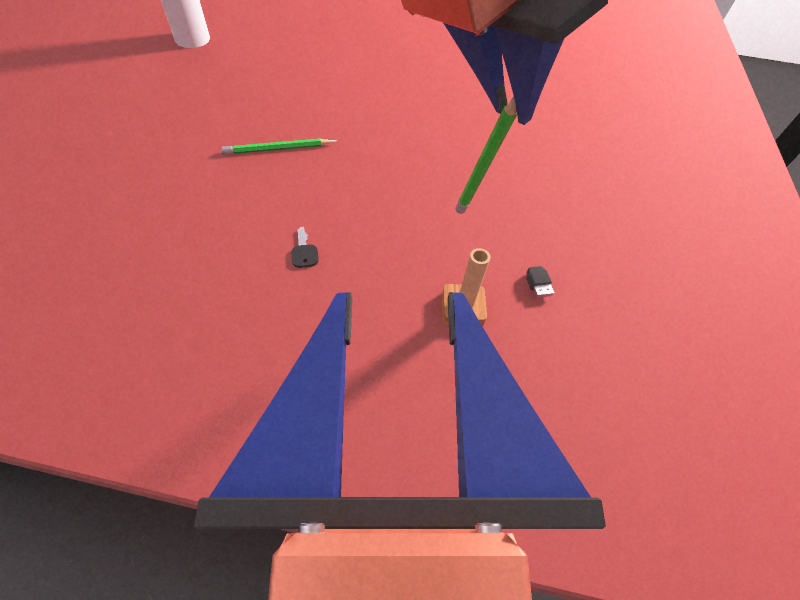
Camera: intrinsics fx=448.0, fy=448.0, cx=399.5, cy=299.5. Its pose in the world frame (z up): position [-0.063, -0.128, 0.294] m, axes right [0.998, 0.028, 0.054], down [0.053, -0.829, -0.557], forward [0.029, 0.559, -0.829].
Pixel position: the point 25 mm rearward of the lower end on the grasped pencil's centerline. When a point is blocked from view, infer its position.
(470,189)
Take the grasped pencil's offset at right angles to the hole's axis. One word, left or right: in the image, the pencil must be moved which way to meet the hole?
right
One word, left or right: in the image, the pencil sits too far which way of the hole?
left
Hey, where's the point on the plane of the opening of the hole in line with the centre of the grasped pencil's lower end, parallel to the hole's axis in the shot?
(457,223)
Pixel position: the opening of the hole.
(480,256)
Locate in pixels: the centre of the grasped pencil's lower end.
(460,209)
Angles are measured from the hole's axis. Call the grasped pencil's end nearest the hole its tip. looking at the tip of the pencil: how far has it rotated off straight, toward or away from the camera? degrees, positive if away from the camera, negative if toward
+14.4°
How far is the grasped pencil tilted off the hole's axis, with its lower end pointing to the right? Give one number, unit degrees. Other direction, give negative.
-8.5
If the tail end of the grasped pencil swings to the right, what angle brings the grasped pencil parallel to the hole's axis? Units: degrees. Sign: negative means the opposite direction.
-8.5
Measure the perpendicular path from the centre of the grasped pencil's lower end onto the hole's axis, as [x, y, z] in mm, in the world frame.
[14.4, -28.8, 0.0]
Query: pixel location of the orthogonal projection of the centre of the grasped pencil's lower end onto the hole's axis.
(484,243)
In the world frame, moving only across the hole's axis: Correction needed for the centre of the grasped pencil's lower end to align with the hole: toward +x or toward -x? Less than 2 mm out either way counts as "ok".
+x
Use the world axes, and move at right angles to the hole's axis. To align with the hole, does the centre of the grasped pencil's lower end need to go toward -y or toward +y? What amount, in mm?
29 mm -y
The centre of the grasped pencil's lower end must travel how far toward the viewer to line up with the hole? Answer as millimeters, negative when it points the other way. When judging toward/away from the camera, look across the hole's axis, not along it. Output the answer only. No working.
24
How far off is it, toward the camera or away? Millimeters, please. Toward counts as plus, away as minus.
-24 mm
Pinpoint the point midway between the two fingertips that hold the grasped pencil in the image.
(513,116)
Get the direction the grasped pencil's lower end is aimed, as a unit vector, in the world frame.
[-0.08, 0.27, -0.96]
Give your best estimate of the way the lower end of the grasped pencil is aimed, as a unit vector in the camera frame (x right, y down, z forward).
[-0.12, 0.30, 0.95]
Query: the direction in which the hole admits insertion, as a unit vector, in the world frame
[0.00, 0.00, -1.00]
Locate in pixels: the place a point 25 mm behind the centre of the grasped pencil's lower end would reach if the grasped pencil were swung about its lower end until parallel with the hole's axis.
(466,181)
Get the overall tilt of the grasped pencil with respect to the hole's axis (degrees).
16.6
